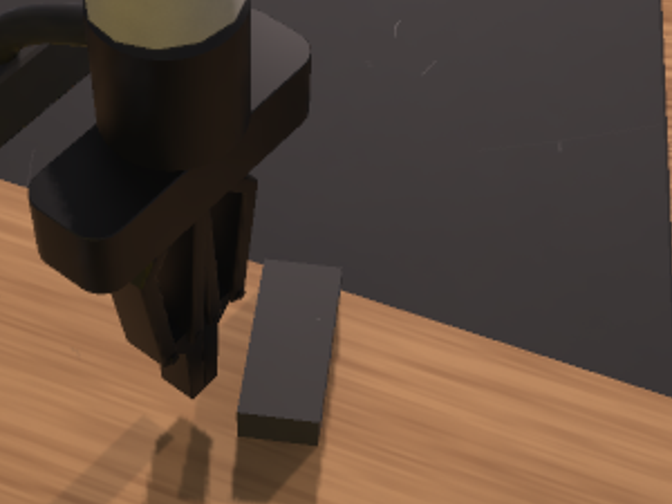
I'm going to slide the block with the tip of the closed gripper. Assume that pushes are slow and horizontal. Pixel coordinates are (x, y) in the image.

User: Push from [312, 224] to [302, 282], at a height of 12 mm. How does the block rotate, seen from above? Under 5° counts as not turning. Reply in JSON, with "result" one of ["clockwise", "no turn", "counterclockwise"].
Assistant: {"result": "no turn"}
